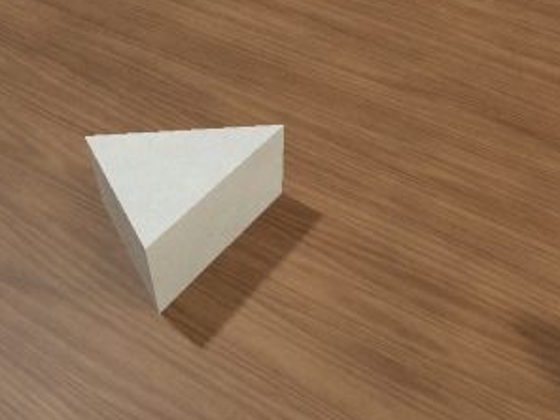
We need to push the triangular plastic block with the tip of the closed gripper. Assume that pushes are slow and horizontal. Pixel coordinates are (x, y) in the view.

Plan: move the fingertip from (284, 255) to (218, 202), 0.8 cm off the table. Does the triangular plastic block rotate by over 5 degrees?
Yes
